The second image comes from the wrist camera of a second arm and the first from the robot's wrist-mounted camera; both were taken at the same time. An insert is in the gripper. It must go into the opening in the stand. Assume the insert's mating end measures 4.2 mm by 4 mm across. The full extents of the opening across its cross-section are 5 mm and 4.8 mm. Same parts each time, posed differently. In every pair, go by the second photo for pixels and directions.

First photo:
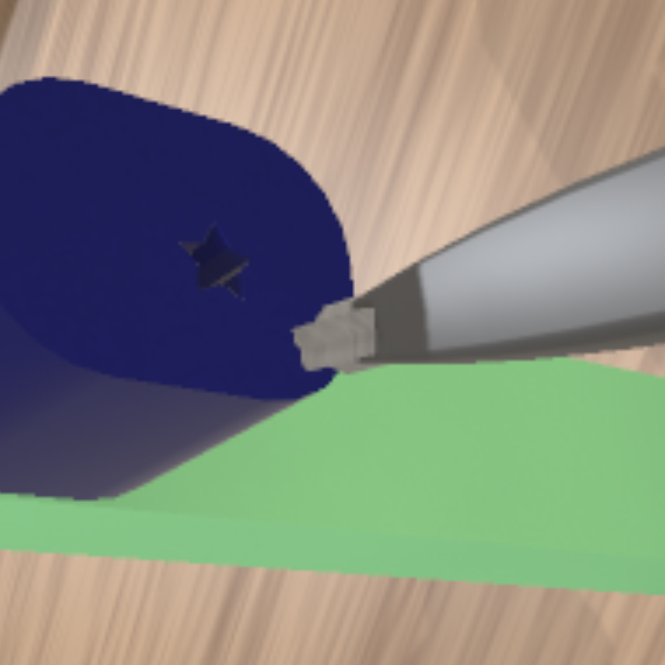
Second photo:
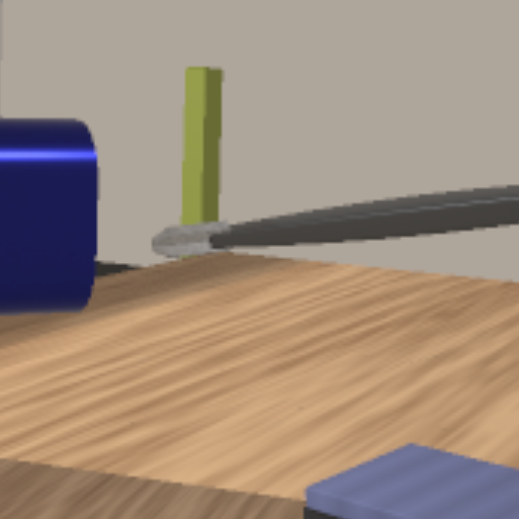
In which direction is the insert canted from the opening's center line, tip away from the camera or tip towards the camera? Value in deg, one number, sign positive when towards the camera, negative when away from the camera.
-13

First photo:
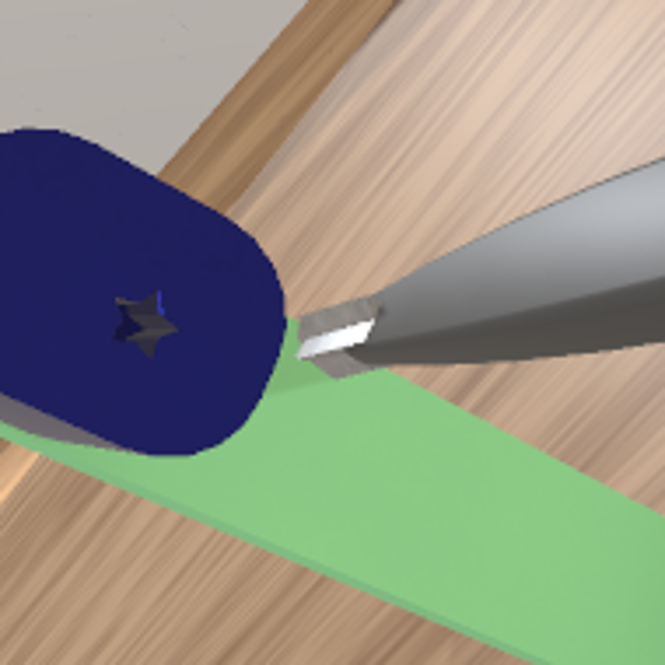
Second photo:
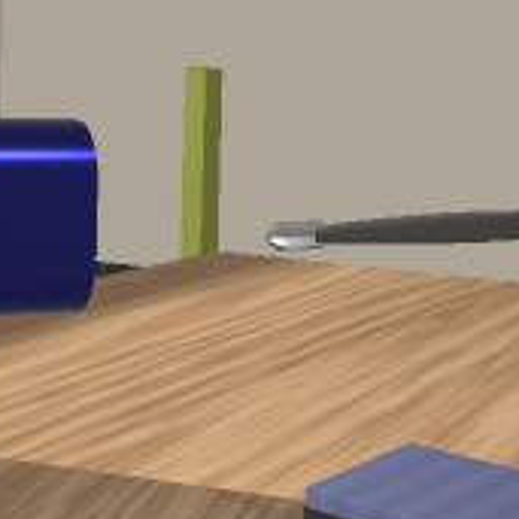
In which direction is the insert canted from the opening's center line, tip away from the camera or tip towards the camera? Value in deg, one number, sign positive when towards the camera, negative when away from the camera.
8

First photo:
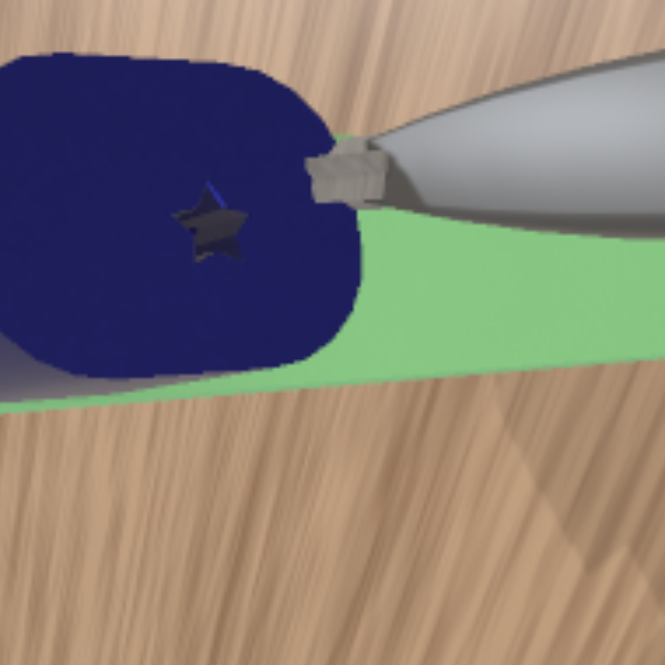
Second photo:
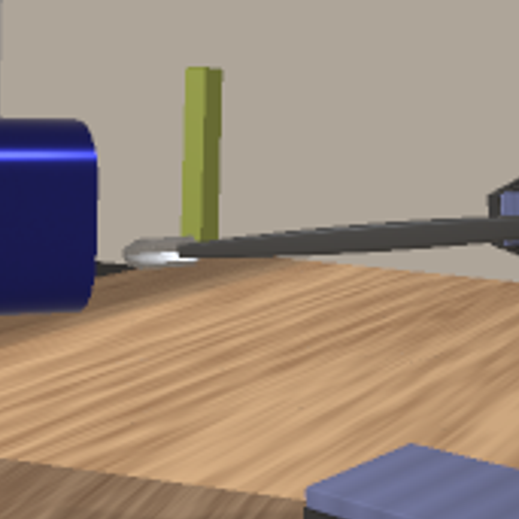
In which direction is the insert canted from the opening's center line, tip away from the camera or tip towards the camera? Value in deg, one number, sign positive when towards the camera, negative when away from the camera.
-7

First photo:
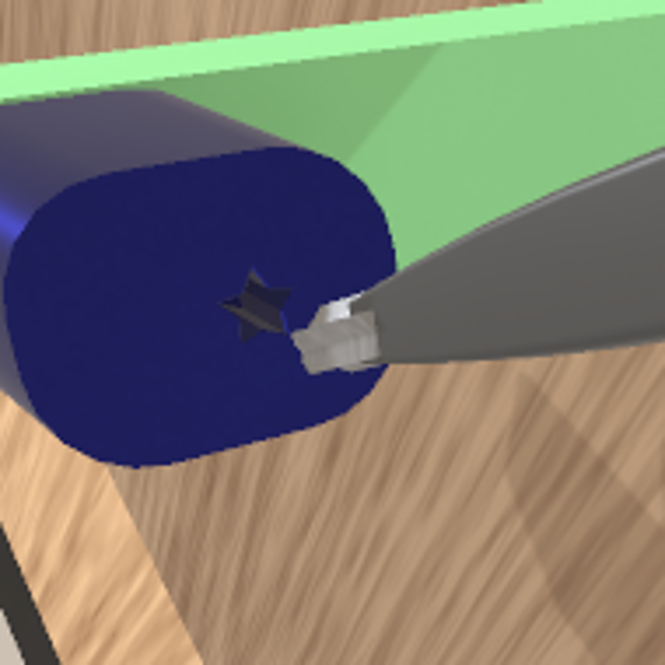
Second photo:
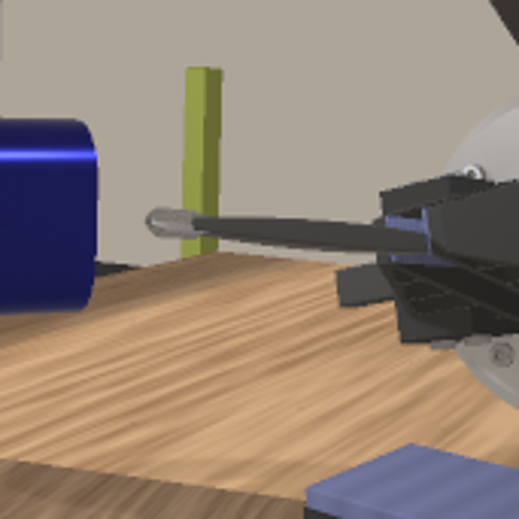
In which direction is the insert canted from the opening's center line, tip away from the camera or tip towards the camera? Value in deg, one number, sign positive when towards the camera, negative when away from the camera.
21
